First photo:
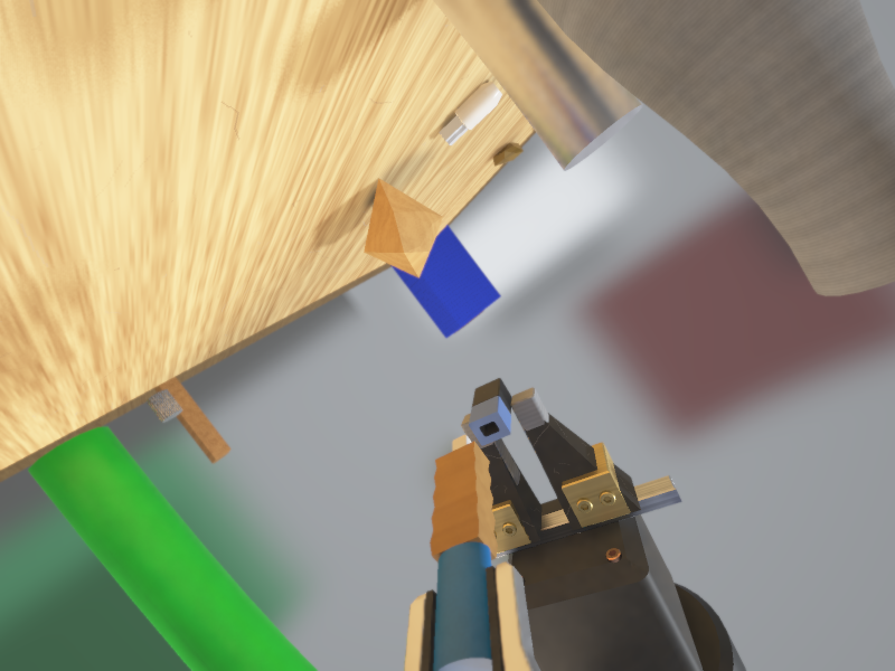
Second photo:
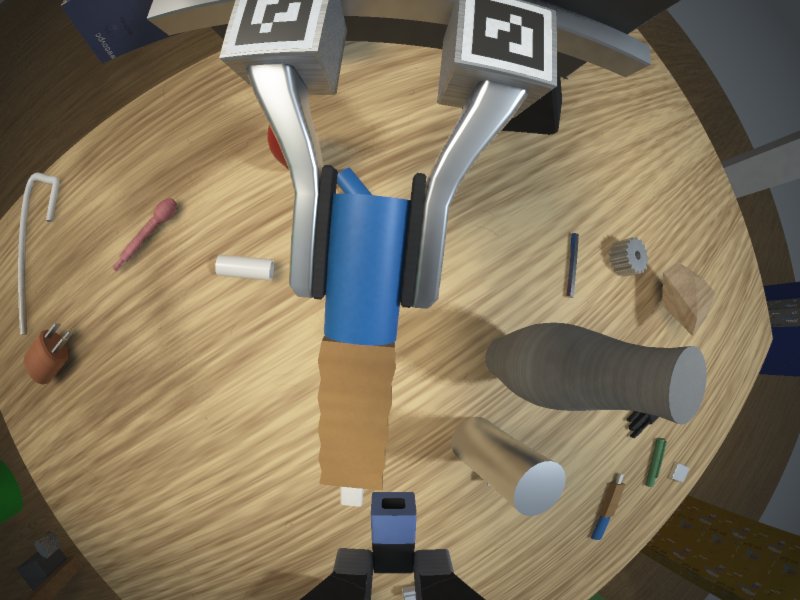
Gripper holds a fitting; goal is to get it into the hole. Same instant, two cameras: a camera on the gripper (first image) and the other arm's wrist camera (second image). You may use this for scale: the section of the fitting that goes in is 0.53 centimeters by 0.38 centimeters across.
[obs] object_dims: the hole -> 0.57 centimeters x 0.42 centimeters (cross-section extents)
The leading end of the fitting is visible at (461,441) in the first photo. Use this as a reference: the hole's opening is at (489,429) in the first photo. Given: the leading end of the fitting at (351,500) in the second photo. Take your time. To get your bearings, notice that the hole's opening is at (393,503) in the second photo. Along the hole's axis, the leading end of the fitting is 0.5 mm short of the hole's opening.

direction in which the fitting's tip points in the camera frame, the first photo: [0.02, -0.43, 0.90]
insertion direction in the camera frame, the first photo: [0.14, -0.37, 0.92]
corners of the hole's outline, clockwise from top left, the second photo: (381,498), (404,498), (405,508), (381,508)
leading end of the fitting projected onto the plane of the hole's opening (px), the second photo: (351,502)

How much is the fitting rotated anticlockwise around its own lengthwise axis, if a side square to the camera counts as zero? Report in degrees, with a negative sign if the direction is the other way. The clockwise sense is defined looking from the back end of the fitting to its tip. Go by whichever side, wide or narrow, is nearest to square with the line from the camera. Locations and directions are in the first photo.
+30
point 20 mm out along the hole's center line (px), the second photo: (394,435)

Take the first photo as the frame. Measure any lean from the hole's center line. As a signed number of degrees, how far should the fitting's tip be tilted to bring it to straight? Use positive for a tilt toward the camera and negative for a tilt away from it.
-2°

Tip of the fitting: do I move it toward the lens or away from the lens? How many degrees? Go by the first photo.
Away from the lens, 2°
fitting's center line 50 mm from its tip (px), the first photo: (464,583)
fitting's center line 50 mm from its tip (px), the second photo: (362,301)

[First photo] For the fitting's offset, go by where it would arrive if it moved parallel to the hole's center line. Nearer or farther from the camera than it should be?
farther

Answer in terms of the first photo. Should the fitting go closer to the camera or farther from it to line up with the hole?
Closer
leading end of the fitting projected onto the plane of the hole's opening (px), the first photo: (462,440)
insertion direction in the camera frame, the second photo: [-0.02, 0.99, 0.12]
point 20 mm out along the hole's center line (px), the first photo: (485,469)

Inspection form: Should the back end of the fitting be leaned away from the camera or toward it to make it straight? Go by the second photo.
The back end should be leaned 7° away from the camera.

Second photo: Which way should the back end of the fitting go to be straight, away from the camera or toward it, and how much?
Away from the camera, 7 degrees.
